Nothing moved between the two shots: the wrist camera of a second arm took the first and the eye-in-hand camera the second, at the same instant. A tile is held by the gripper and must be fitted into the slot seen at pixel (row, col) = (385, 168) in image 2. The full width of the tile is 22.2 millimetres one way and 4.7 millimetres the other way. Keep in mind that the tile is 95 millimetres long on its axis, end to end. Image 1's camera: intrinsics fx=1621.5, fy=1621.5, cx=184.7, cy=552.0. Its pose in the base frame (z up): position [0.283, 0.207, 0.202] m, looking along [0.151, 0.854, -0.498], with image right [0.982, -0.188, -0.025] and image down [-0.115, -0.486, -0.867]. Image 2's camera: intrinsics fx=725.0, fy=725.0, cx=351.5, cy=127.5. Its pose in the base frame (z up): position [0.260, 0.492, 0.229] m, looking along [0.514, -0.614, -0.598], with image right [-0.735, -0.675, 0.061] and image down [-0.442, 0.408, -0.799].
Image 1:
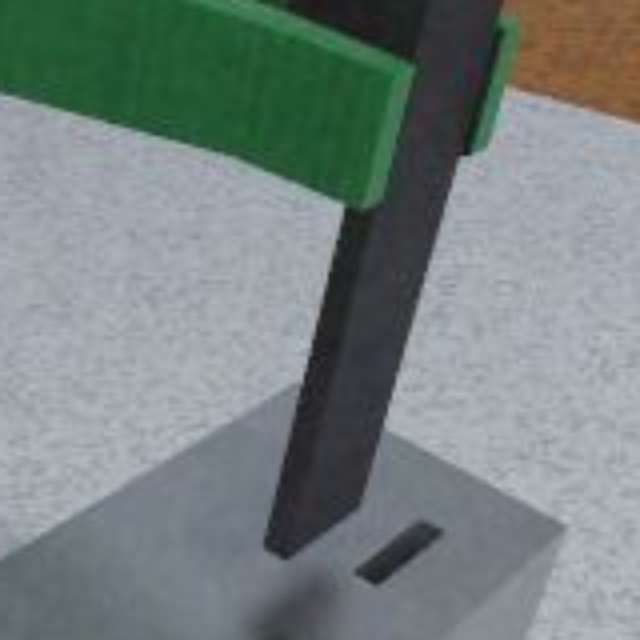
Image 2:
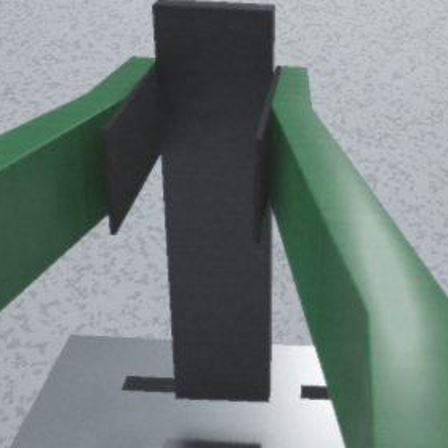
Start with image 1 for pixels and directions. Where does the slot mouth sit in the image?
(400, 551)

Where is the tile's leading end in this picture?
(312, 528)

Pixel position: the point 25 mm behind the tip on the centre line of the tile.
(345, 400)

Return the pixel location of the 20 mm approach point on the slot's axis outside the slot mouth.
(429, 456)

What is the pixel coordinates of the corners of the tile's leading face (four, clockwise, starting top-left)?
(262, 548), (337, 496), (359, 509), (285, 562)

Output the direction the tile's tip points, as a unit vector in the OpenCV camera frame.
[-0.16, 0.78, 0.60]

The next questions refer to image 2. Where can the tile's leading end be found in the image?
(223, 394)

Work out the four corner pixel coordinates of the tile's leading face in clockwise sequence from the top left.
(179, 385), (271, 389), (269, 403), (175, 399)

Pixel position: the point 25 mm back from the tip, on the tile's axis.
(221, 309)

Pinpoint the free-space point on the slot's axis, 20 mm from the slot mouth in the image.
(165, 322)

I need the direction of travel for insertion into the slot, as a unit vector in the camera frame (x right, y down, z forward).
[-0.06, 0.91, 0.40]

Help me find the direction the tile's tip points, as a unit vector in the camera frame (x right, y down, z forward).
[-0.05, 0.91, 0.40]

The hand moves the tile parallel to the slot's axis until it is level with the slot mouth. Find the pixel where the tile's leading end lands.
(224, 417)

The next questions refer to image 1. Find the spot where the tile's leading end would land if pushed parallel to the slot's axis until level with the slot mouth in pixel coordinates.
(303, 562)

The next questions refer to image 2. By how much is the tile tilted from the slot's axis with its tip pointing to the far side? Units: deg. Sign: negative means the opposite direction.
0

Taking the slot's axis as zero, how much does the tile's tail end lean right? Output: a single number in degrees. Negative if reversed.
-1

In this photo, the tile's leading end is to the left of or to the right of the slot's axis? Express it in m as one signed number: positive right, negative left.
0.0132

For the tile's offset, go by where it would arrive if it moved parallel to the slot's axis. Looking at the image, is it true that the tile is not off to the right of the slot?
No

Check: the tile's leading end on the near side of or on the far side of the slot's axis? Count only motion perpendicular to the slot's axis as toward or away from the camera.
near side
